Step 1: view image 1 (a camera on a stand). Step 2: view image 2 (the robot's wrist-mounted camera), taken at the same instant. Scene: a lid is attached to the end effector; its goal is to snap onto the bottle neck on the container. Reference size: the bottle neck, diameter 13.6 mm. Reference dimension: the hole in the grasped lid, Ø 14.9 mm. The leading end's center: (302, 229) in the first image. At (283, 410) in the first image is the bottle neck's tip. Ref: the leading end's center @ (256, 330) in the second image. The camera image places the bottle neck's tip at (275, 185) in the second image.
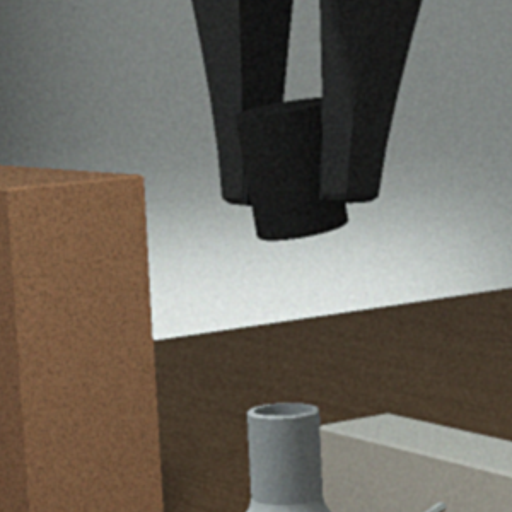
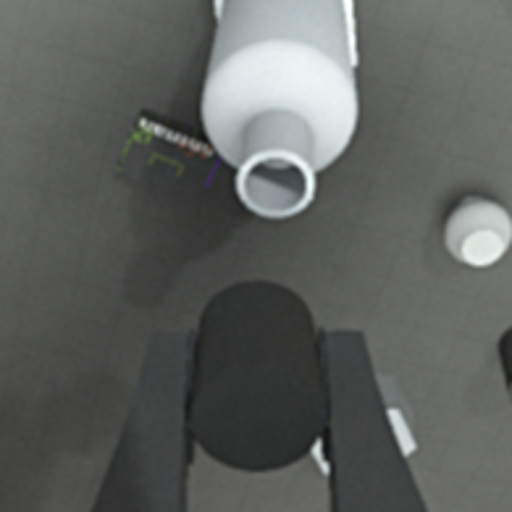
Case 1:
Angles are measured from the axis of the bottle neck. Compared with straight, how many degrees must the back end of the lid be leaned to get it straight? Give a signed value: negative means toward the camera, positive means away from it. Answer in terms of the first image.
+4°

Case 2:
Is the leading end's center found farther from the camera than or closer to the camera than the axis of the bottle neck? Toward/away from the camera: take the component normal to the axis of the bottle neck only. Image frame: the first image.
farther

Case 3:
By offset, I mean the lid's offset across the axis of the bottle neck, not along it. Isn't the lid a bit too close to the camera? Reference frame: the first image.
No

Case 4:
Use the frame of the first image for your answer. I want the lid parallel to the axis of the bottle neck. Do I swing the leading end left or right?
left
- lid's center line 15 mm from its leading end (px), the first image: (289, 151)
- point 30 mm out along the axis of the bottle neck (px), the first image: (276, 252)
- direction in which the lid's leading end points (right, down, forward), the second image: [0.01, -0.32, 0.95]
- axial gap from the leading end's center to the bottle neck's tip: 3.36 cm
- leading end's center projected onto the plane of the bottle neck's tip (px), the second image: (264, 212)
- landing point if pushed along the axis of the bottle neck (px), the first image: (310, 405)
